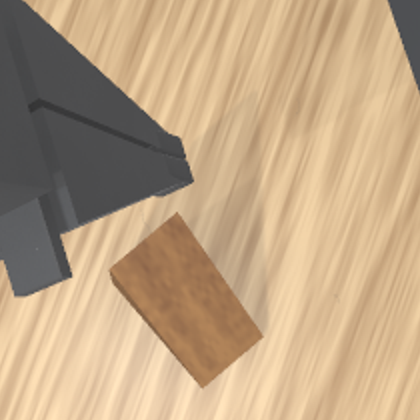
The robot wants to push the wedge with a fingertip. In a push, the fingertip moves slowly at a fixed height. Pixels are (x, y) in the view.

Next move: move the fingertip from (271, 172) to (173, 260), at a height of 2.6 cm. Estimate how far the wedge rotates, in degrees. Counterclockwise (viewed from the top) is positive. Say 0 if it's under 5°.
25
